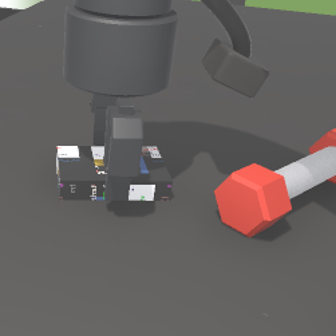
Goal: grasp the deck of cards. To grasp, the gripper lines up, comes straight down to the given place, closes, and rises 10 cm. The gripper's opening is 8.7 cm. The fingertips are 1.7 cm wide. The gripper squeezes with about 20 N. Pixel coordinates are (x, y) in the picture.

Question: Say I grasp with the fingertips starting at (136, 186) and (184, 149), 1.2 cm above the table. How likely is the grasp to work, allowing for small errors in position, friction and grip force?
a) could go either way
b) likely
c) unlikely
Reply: c
